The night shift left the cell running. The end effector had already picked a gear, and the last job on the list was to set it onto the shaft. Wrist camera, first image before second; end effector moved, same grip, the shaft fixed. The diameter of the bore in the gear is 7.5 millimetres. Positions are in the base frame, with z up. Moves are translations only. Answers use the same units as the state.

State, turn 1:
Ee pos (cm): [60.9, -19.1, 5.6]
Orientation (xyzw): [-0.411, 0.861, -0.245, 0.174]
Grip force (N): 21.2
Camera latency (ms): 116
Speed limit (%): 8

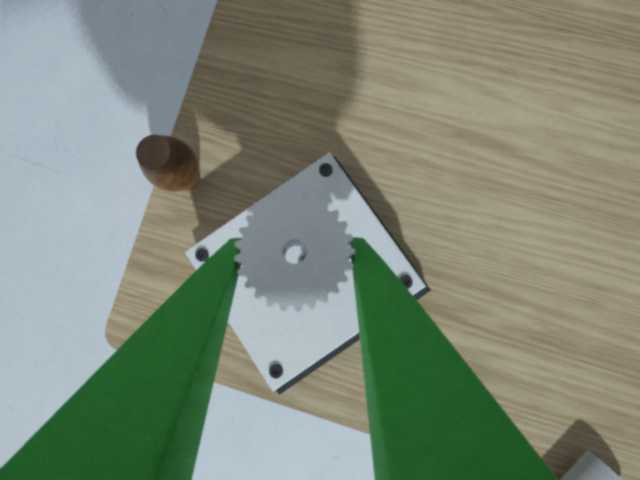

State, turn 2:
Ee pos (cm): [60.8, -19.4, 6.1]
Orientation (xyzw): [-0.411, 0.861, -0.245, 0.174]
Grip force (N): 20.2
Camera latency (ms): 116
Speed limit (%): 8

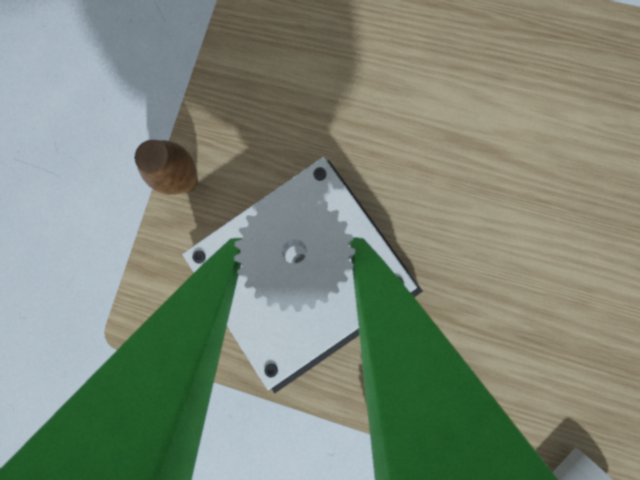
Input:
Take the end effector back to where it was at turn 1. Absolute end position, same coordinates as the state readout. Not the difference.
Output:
[60.9, -19.1, 5.6]
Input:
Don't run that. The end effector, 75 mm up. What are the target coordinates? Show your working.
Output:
Now at [60.8, -19.4, 6.1]
Move by [0.0, 0.0, 7.5]
x: 60.8 + 0.0 = 60.8
y: -19.4 + 0.0 = -19.4
z: 6.1 + 7.5 = 13.6
Answer: [60.8, -19.4, 13.6]
